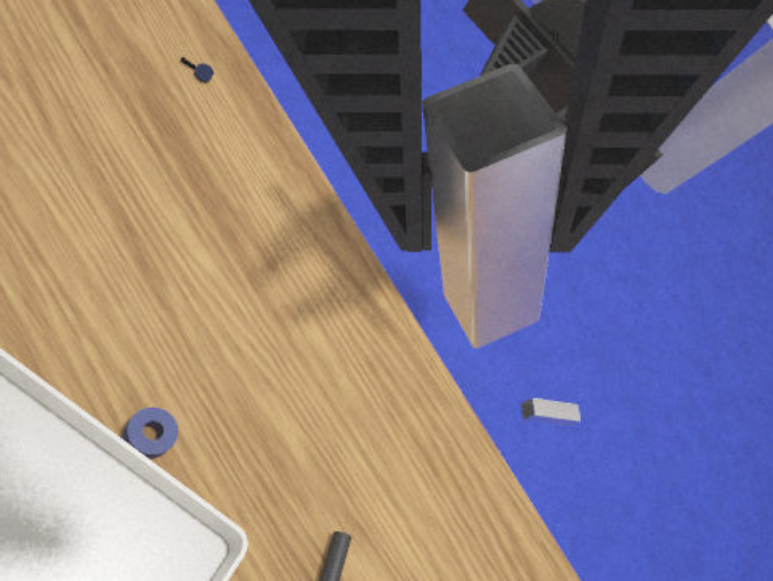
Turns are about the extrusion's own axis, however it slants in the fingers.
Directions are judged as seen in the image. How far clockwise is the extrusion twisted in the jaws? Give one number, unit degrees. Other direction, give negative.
-25
